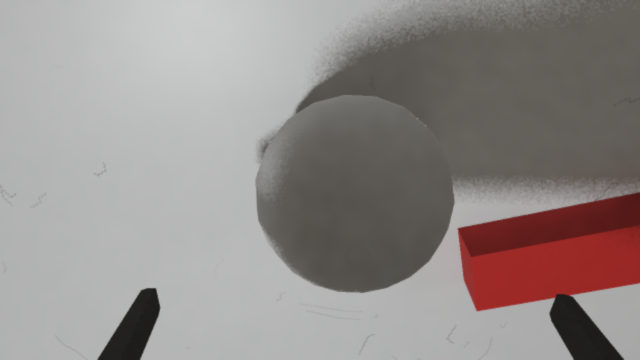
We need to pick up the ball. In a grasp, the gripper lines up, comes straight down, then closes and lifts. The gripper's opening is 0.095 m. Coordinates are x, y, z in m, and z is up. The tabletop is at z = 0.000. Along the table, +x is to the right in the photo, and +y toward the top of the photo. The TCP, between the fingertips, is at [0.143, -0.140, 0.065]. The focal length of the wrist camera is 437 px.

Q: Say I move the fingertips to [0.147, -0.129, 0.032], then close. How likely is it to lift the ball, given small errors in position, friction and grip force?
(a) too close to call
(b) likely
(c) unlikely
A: b

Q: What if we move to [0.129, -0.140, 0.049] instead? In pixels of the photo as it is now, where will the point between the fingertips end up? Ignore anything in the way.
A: [301, 257]

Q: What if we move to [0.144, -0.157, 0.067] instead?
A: [360, 354]

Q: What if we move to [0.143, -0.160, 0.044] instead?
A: [348, 296]

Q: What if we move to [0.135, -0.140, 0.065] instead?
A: [324, 301]
